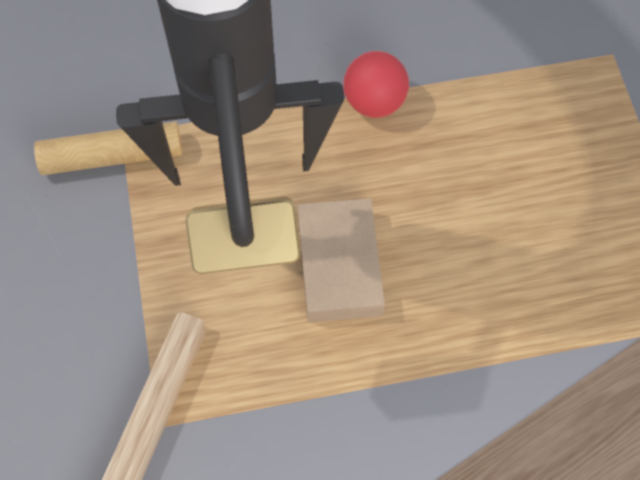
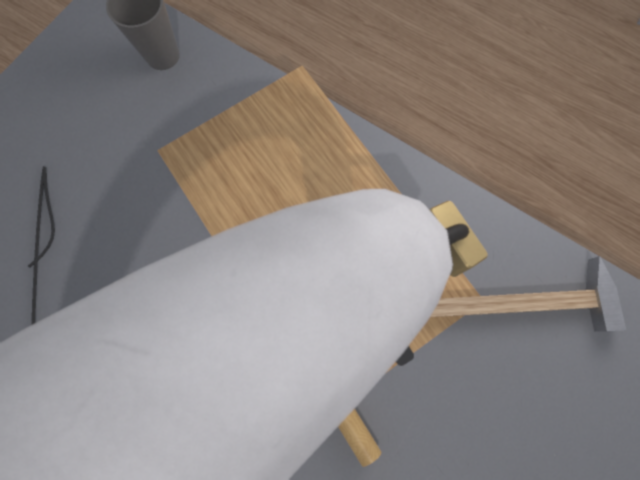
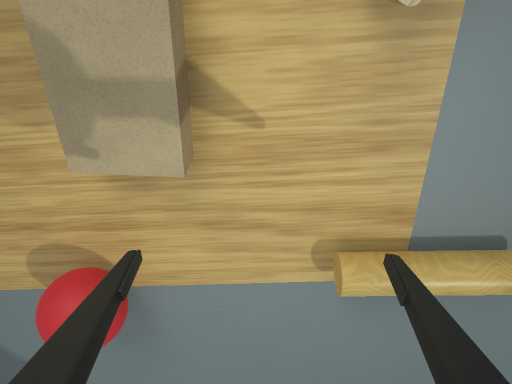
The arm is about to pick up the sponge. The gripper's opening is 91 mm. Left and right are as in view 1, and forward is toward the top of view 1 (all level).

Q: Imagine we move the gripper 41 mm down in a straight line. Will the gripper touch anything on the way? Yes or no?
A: No
